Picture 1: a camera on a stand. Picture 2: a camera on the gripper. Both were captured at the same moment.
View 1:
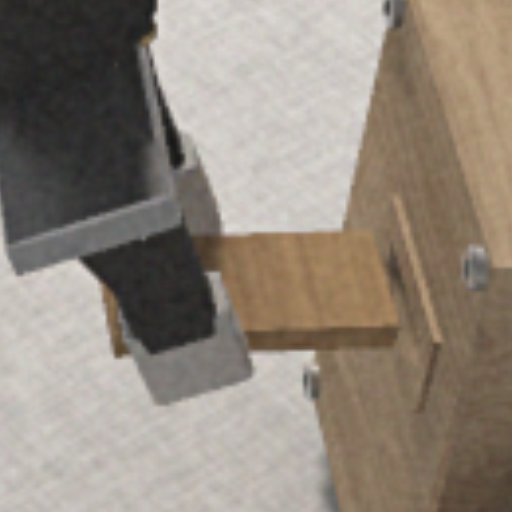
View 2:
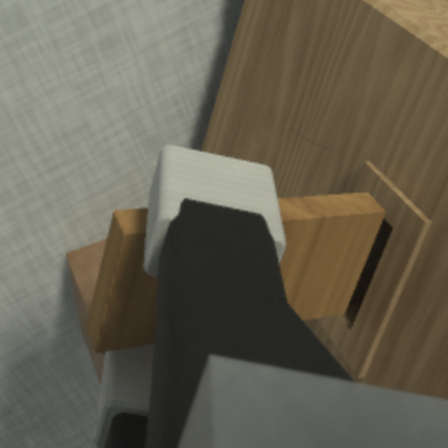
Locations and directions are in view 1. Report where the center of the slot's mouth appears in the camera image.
(403, 303)
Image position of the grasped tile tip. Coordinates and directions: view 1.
(383, 287)
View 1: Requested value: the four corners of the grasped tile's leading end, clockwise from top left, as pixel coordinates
(373, 229), (400, 325), (395, 347), (367, 251)
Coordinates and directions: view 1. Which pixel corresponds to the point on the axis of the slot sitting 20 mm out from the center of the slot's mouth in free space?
(278, 307)
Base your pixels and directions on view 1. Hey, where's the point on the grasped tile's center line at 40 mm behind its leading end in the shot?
(133, 296)
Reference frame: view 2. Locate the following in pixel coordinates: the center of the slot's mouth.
(361, 269)
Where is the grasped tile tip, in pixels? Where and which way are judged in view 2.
(356, 253)
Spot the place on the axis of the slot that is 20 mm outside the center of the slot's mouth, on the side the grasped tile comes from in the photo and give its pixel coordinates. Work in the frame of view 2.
(261, 281)
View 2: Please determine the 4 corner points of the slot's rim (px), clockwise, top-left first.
(372, 205), (393, 227), (350, 331), (332, 306)
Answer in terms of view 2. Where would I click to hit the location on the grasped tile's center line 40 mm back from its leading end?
(133, 279)
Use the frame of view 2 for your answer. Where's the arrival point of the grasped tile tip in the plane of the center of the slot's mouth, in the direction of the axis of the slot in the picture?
(368, 252)
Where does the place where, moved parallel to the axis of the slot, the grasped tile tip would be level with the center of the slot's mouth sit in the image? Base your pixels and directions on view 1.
(399, 287)
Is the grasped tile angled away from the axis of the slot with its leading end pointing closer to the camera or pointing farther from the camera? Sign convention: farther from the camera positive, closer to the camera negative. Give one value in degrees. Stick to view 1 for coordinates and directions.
0
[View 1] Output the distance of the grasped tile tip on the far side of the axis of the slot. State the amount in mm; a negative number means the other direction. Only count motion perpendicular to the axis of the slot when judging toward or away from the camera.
2.5
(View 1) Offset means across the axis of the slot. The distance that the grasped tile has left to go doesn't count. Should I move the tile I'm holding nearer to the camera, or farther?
I should move it nearer.
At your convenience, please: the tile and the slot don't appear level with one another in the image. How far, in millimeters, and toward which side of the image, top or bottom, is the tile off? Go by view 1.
Toward the top, 2.6 mm
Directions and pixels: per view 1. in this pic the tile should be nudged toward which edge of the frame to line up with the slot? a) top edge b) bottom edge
b
